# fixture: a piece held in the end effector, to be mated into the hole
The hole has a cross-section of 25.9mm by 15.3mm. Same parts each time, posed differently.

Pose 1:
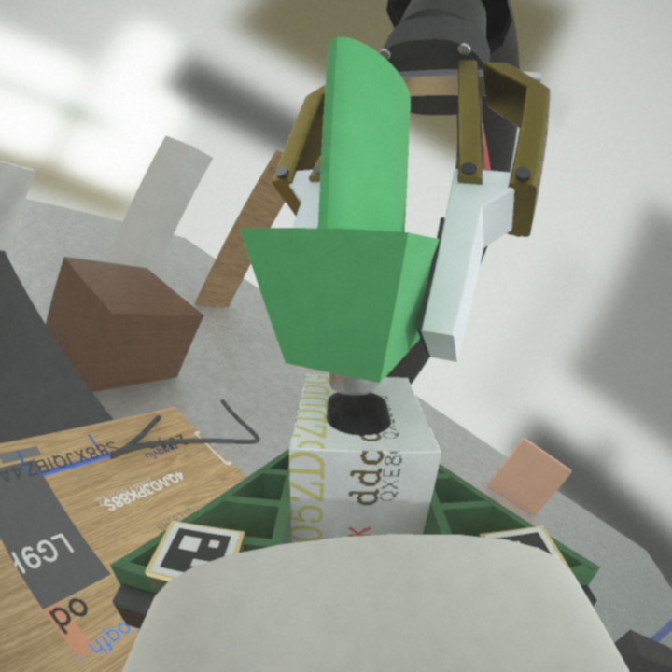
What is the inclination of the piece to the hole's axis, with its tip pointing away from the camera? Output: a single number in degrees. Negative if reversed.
0.0
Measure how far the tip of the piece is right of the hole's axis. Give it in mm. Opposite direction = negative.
0
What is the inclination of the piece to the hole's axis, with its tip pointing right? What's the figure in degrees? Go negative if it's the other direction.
0.0
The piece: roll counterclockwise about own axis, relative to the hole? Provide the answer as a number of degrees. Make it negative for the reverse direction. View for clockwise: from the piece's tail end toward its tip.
-24.0
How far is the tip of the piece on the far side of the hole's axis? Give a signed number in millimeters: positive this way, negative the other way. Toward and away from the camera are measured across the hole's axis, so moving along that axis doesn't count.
+2
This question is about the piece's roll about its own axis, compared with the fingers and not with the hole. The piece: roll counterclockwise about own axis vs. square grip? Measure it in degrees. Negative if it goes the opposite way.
+1.9
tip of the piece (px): x=359, y=379
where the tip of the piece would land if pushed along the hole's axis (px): x=357, y=406

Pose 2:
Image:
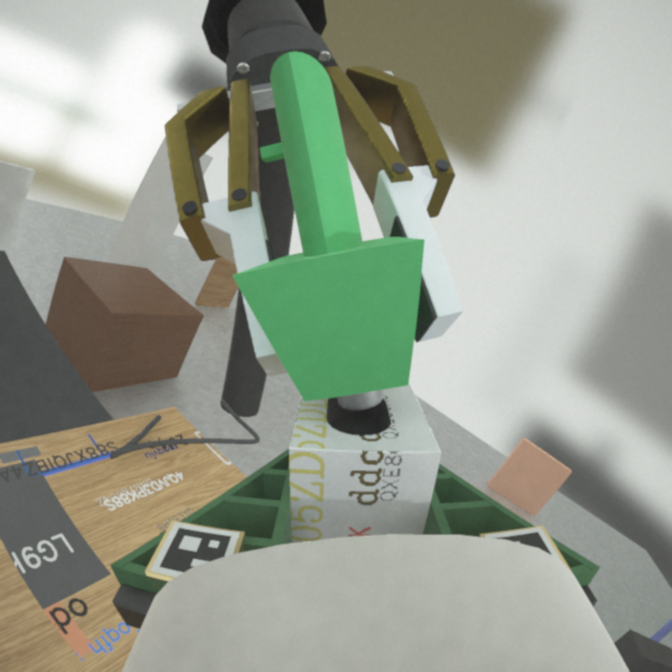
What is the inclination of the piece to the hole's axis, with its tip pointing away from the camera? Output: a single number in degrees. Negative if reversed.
+1.5
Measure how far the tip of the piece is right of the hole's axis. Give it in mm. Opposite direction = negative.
0
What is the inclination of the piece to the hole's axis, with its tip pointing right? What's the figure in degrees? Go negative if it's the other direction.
+13.1
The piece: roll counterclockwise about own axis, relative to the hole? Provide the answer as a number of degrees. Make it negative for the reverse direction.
-2.1
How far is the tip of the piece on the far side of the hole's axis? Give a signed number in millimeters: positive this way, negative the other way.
+2
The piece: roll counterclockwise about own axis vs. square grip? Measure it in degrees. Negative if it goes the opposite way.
-11.6
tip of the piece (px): x=360, y=391
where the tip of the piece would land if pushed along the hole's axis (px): x=359, y=407

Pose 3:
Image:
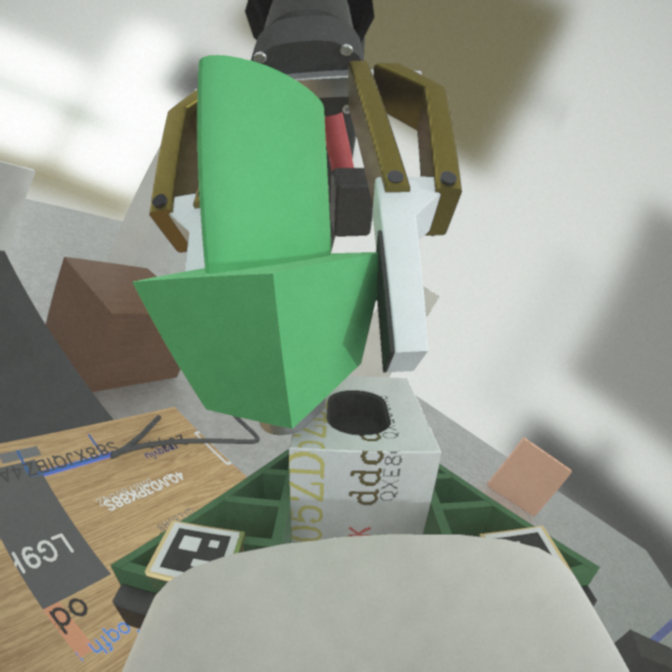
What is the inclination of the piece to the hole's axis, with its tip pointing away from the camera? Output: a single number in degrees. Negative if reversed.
0.0
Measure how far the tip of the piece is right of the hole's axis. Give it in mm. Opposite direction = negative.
-17
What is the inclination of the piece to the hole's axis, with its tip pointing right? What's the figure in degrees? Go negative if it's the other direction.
+5.7
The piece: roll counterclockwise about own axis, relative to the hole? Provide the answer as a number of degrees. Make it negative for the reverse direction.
-23.2
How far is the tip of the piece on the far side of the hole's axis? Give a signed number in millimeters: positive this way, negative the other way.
-6
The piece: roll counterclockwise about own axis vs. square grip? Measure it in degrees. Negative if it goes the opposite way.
-23.2
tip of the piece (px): x=294, y=414
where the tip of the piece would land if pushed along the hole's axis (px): x=294, y=417

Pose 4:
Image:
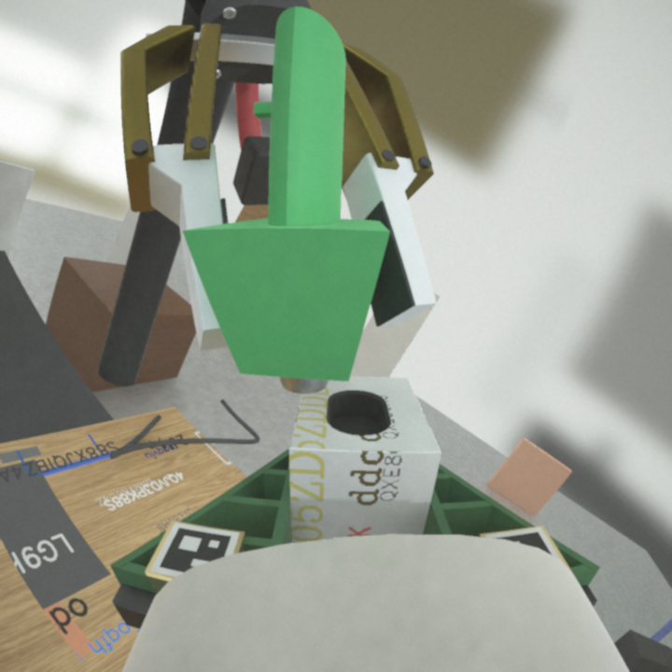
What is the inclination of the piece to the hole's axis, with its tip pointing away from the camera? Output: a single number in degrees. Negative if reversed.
+4.8
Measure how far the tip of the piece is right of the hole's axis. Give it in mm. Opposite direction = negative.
-14
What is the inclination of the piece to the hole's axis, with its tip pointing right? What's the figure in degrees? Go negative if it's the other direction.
+0.9
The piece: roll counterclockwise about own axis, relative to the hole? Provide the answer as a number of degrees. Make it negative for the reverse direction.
-4.2
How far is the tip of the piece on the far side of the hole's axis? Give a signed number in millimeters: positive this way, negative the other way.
-1
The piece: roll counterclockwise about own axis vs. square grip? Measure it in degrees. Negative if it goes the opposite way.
-31.1
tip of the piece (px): x=307, y=374
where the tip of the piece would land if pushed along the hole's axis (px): x=307, y=408

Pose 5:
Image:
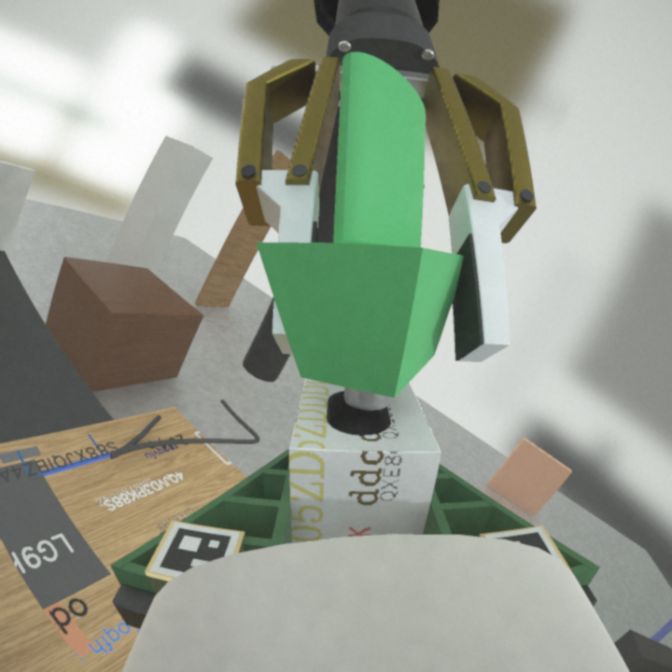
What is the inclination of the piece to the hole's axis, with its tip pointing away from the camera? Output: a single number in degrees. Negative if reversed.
-2.1
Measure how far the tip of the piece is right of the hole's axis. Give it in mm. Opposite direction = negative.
+4
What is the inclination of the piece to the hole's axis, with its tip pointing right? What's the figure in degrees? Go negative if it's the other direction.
+0.3
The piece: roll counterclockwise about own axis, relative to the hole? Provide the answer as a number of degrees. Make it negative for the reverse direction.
-27.0
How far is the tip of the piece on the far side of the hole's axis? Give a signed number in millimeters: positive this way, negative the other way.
+1
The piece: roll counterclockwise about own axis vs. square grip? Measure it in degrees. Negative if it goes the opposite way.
-27.0
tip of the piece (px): x=374, y=394
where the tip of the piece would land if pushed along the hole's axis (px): x=373, y=409

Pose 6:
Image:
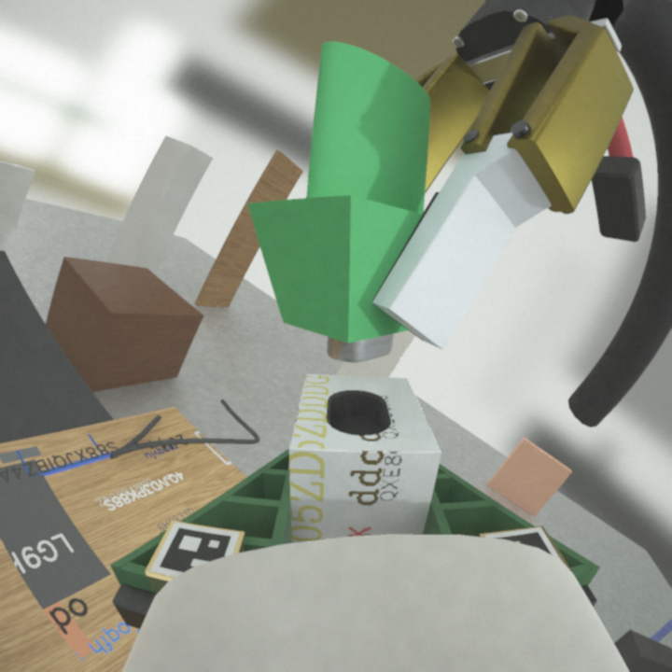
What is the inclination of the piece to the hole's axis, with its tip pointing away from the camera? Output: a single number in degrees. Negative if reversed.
-1.4
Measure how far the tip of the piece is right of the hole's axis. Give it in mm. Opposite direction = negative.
0
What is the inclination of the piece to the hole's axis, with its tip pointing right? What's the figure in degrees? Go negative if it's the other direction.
-1.8
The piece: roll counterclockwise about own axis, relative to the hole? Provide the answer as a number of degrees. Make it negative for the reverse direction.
-42.9
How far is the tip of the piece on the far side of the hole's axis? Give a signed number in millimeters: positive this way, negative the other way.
+9
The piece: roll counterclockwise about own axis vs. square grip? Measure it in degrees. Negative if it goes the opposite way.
+21.4
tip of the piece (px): x=360, y=353
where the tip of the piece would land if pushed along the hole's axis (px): x=357, y=395

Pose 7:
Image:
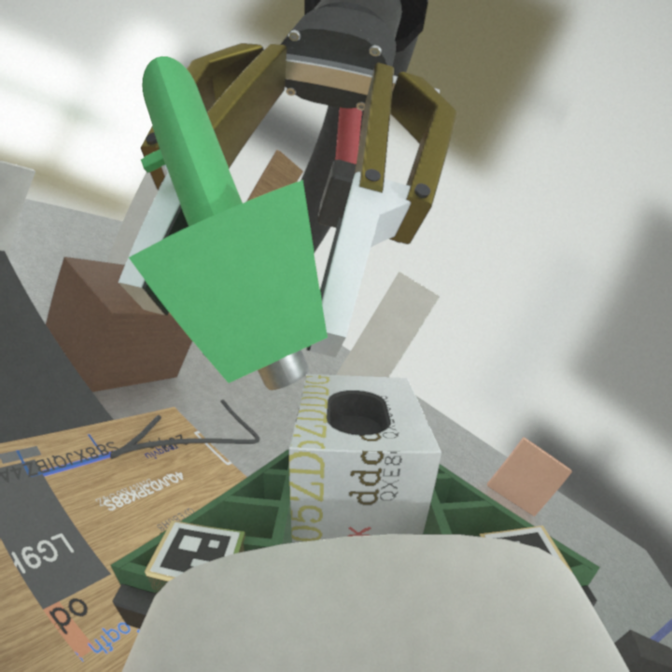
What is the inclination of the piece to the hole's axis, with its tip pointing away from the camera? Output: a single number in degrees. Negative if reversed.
-2.2
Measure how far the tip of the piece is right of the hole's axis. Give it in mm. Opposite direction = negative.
-20
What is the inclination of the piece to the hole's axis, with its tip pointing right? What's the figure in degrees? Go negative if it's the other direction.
+24.8
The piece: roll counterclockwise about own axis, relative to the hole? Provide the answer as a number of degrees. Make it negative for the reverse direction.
+14.9
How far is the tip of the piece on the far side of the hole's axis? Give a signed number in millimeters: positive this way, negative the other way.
0
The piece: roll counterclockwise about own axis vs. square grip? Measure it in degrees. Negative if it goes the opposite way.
+14.1
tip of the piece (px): x=286, y=374
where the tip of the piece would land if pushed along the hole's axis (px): x=286, y=407
